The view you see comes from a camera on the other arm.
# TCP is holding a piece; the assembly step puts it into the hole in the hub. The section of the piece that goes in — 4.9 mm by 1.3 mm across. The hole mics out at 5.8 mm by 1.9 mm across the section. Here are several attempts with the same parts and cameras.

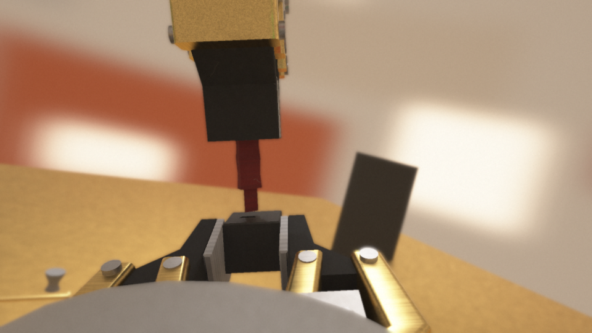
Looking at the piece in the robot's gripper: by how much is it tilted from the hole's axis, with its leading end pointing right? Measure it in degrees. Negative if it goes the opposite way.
0
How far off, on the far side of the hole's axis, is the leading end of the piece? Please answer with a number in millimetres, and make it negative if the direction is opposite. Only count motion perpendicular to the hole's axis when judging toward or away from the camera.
+1.7
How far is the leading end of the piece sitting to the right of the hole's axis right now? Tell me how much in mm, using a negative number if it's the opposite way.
+1.2
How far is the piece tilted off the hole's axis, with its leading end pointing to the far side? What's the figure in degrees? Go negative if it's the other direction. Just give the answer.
0
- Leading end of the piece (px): (251, 211)
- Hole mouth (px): (247, 216)

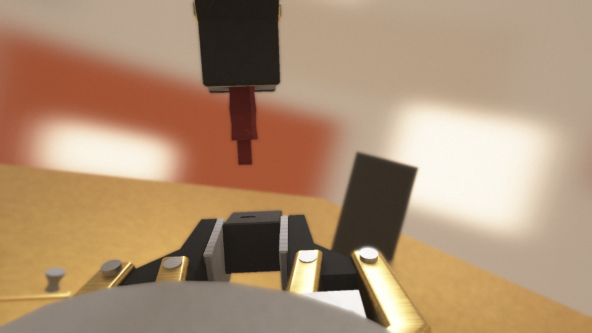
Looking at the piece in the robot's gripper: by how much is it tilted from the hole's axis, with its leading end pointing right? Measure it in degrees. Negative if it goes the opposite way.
0
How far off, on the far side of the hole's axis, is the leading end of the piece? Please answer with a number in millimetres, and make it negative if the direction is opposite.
-3.7
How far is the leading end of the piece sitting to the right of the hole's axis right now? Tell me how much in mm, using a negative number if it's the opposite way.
+0.4
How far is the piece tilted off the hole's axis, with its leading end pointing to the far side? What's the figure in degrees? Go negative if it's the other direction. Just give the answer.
0
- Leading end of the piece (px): (246, 164)
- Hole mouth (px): (247, 216)

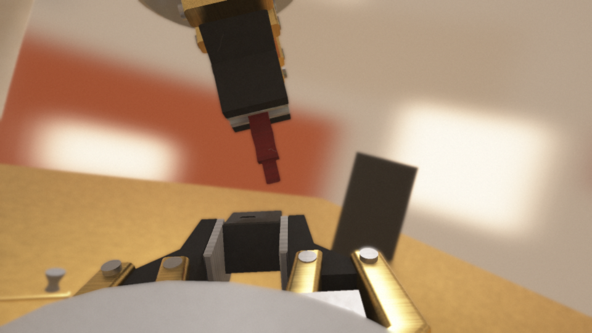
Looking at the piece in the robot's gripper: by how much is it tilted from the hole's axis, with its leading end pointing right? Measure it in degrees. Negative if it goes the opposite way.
+9
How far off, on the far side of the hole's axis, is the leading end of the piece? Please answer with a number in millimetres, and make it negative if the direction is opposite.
-1.4
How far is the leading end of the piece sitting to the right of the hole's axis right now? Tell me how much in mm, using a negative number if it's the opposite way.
+9.2
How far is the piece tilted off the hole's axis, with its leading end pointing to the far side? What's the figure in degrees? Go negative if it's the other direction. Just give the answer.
-20
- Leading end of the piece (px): (273, 182)
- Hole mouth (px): (247, 216)
